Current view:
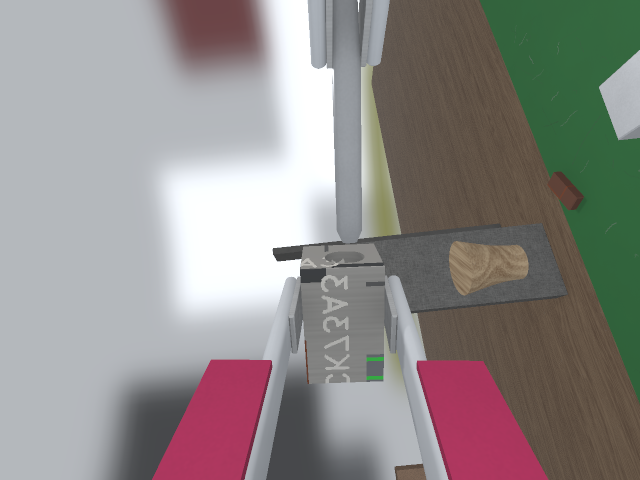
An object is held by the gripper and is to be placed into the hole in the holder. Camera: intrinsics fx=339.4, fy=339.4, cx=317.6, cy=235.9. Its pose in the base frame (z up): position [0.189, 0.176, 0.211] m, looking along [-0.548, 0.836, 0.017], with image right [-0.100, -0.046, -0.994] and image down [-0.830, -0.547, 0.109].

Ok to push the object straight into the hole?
Yes. It's lined up and straight, so guide it straight in.
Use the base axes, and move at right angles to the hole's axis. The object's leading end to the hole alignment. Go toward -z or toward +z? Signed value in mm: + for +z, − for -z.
1.8
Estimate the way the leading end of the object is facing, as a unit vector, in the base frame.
[-0.96, -0.28, 0.06]
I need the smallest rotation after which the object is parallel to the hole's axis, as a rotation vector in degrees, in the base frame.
[0, 0, 0]
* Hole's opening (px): (344, 256)
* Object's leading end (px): (349, 241)
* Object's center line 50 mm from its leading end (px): (346, 81)
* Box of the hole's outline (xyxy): [325, 251, 364, 262]
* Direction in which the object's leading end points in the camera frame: [0.05, 0.96, 0.29]
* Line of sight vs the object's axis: 72°
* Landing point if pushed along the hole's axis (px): (349, 256)
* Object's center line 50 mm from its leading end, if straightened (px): (346, 81)
